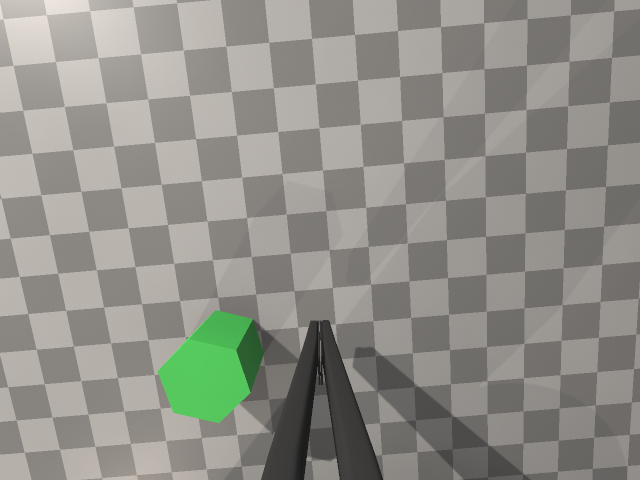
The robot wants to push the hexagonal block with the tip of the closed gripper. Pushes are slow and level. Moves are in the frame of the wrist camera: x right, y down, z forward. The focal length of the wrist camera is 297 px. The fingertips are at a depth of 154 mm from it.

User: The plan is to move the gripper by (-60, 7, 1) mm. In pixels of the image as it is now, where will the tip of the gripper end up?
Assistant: (205, 345)

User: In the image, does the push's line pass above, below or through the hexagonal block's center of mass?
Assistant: Above it

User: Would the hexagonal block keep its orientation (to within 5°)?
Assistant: No.
